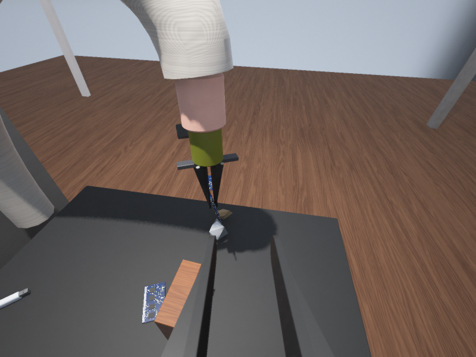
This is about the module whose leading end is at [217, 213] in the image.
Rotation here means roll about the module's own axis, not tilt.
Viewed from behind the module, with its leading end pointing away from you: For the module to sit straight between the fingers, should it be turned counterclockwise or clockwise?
Counterclockwise
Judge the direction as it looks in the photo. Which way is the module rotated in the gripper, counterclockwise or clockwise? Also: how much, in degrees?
Counterclockwise, 12°
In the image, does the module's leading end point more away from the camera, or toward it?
Toward
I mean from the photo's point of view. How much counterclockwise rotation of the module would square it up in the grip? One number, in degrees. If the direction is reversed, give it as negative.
-12
